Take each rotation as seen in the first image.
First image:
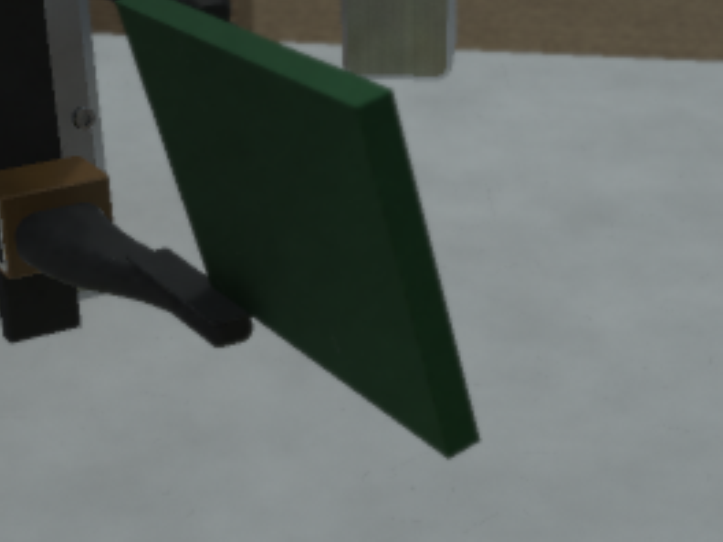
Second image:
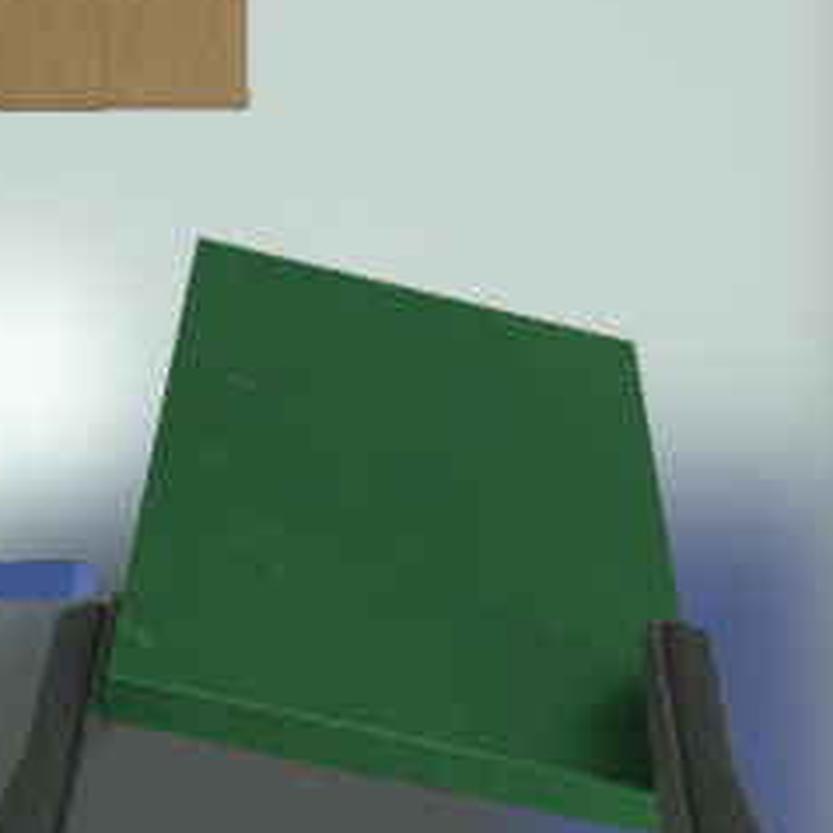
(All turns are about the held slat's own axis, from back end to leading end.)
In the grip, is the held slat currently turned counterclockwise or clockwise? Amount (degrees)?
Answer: counterclockwise, 14°

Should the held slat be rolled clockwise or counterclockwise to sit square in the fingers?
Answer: clockwise
